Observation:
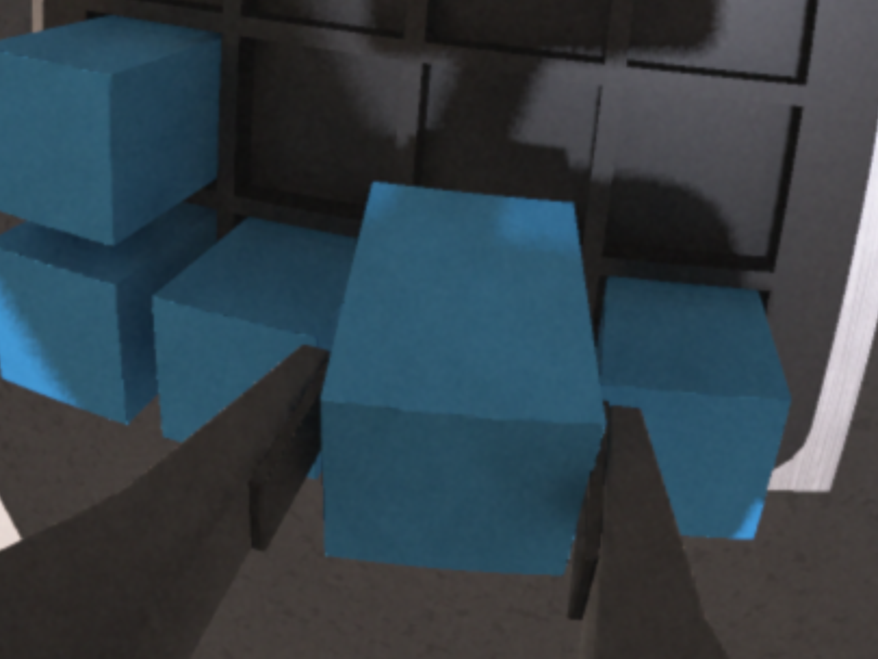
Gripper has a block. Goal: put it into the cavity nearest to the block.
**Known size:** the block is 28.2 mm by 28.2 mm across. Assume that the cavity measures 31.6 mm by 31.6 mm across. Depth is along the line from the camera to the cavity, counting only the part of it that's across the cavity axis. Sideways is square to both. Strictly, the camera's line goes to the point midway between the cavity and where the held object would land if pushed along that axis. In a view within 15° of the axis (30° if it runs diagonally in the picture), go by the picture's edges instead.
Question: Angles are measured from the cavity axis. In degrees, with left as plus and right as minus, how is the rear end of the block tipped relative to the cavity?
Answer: -12°
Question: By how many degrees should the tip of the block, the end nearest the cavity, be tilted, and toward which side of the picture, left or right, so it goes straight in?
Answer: 12° to the right
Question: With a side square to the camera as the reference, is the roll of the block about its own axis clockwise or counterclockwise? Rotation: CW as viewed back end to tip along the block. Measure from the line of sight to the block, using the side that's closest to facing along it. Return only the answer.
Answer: Clockwise
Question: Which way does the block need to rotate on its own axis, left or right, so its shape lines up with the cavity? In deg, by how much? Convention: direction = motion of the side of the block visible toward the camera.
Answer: Left, 2 degrees
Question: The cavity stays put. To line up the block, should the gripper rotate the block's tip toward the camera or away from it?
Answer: Rotate the tip 8° away from the camera.
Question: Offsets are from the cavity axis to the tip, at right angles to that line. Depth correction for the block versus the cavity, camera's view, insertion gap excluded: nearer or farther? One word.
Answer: nearer
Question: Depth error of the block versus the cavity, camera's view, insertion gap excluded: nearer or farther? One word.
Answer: farther
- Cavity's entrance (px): (502, 161)
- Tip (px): (463, 272)
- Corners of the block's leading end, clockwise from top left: (373, 181), (573, 202), (545, 350), (365, 332)
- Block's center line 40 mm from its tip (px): (454, 478)
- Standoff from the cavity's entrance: 29.4 mm
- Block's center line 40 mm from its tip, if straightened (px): (397, 418)
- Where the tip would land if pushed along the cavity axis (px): (493, 207)
